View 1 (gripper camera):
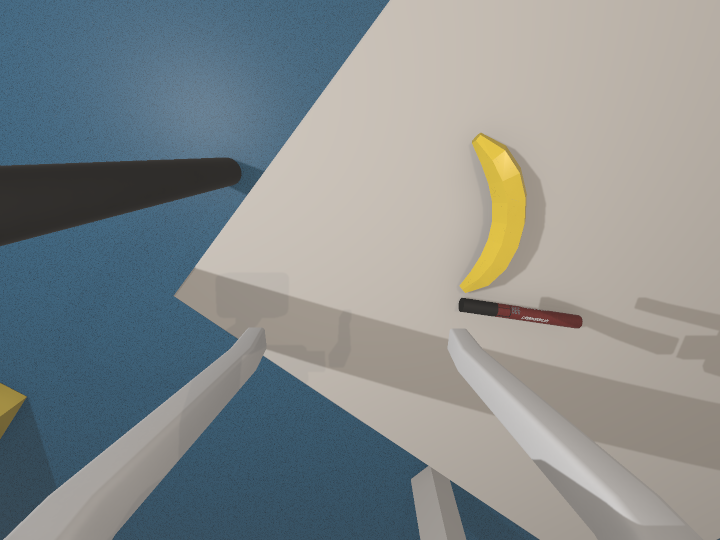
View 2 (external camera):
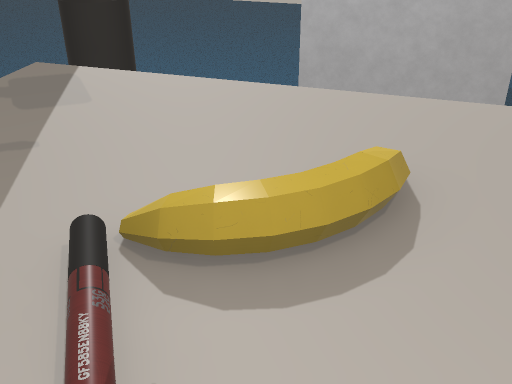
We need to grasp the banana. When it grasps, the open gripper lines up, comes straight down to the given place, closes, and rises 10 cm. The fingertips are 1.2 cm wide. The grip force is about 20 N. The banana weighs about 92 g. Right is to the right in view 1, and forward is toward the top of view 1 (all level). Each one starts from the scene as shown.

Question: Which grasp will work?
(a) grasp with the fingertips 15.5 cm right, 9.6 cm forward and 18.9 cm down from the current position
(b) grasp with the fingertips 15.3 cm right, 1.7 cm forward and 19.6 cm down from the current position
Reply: (b)
